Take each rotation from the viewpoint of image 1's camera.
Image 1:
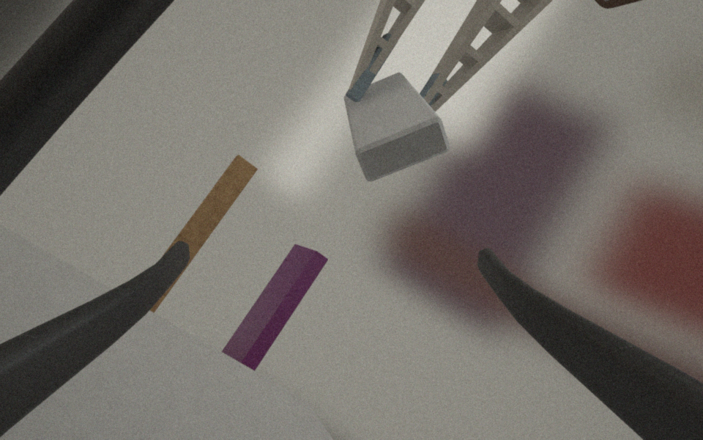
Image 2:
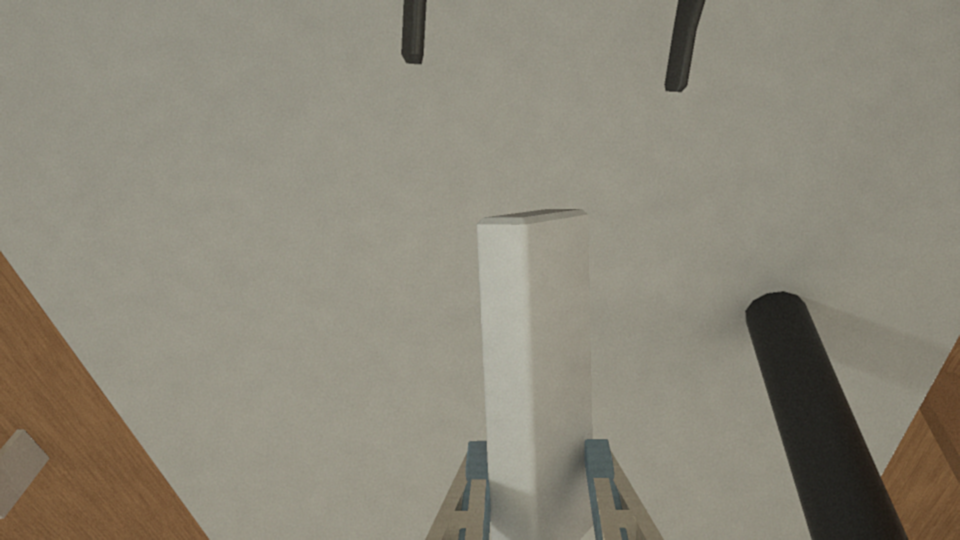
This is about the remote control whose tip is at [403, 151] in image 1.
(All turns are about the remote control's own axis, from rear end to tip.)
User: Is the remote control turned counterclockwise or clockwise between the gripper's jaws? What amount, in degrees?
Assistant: Clockwise, 32°

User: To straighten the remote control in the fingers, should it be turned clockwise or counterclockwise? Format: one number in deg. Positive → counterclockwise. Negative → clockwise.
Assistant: +32
